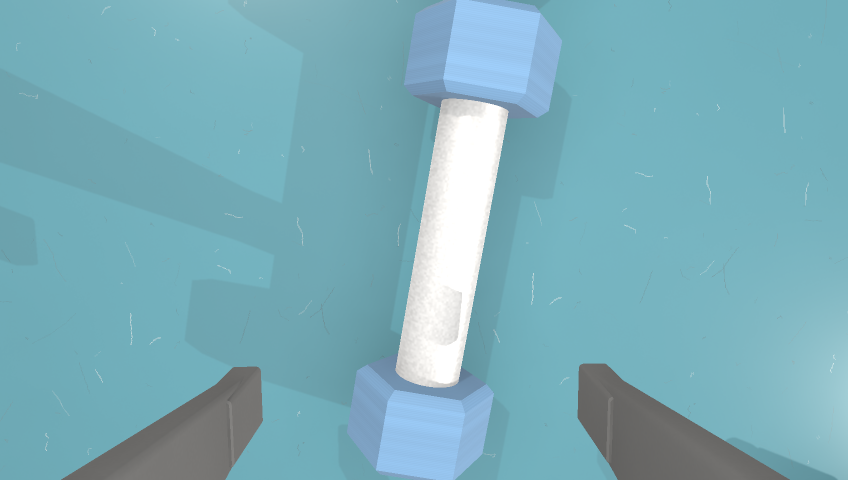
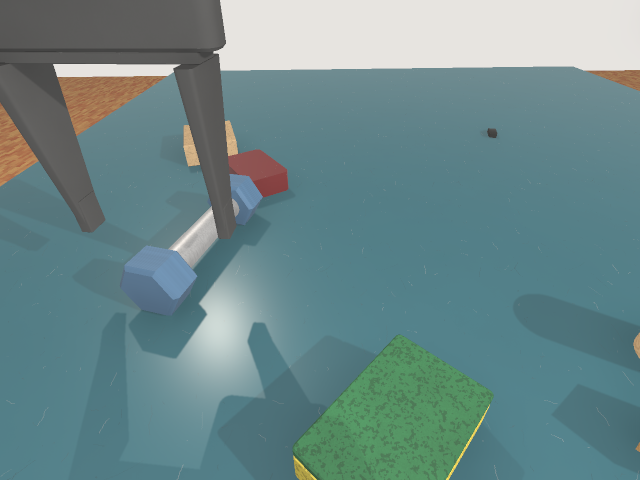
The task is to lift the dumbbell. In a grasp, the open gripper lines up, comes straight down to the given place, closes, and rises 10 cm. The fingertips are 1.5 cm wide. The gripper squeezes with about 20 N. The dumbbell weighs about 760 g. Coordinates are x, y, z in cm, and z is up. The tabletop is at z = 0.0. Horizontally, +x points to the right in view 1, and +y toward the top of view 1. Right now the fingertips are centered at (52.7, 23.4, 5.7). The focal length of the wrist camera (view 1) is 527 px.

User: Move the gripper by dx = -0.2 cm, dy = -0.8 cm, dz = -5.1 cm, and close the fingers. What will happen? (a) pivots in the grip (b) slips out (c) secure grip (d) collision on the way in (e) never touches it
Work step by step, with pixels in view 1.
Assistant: Open fingertips: (295, 364) and (535, 362)
Their height above the table: 0.5 cm
Way in: clear.
The fingers overlap it by 4.0 cm from their tips.
Width at the pads: 5.3 cm
Once gripped, the pads press on it about 5° from head-on.
Weight: about 760 g
Center of mass: (450, 244), 5.1 cm horizontally from the middle of where it's gripped
That's more twist than the pads can resist.
Answer: a

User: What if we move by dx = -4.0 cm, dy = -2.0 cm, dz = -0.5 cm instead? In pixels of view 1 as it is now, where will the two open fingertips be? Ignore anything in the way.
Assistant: (143, 449) and (447, 446)

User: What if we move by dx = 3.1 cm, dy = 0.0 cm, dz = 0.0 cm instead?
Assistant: (362, 394) and (677, 391)

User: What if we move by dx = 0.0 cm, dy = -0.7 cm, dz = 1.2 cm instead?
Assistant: (251, 436) and (588, 432)

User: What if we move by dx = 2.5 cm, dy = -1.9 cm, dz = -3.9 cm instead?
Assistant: (356, 402) and (609, 399)

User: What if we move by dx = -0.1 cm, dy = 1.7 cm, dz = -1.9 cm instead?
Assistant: (274, 325) and (561, 323)

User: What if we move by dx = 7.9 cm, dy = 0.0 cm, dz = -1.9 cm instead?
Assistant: (506, 372) and (786, 369)
